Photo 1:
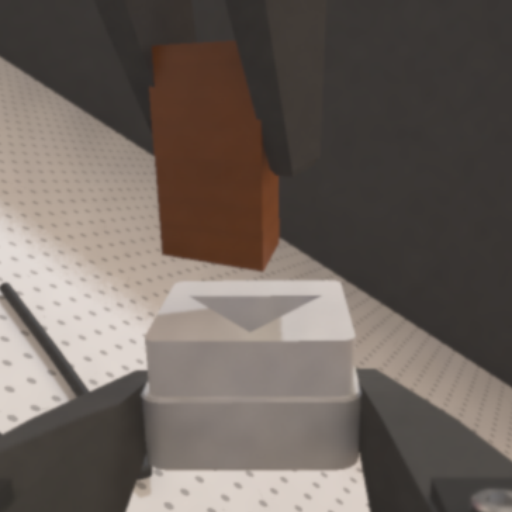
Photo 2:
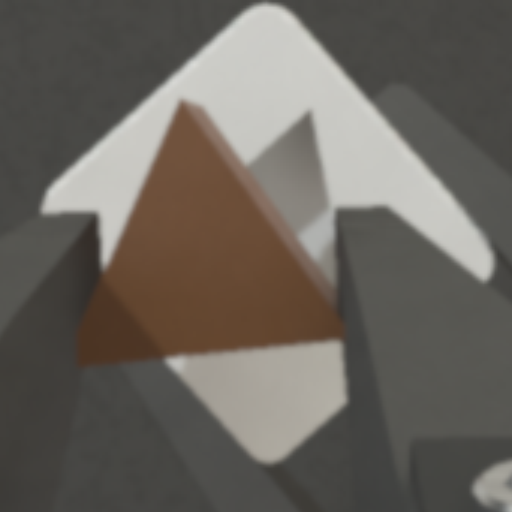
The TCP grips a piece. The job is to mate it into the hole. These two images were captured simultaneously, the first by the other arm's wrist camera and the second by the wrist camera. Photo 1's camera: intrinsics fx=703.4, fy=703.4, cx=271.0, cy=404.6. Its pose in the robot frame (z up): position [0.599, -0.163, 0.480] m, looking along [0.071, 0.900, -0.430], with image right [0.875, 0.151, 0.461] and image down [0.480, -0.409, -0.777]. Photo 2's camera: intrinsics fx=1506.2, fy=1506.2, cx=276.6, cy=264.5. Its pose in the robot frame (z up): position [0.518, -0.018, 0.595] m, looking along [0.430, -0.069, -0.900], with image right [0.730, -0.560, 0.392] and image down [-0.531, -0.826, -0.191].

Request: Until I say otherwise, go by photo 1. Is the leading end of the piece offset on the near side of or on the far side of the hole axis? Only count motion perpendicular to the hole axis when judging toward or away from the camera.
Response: far side
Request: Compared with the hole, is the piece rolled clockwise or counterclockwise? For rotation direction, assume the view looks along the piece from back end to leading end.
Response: counterclockwise
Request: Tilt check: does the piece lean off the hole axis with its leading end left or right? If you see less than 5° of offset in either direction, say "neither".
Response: neither
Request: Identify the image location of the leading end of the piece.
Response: [234, 256]
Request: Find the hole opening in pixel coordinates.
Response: [253, 306]
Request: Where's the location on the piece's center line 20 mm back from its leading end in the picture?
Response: [231, 152]
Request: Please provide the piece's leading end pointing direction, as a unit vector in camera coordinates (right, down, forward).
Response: [0.01, 0.91, 0.41]
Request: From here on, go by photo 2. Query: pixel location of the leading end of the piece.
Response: [217, 240]
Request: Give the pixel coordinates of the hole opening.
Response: [267, 238]
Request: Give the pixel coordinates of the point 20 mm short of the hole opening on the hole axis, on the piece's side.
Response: [265, 251]
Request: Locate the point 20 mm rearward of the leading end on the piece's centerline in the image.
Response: [208, 253]
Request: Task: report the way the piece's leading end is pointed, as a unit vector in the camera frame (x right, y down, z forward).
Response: [0.00, -0.09, 1.00]
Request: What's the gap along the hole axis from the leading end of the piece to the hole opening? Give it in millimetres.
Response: 9.5 mm
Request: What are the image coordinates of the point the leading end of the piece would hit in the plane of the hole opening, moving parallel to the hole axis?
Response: [220, 234]
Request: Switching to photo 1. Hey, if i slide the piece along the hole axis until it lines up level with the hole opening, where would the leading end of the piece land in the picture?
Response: [236, 301]
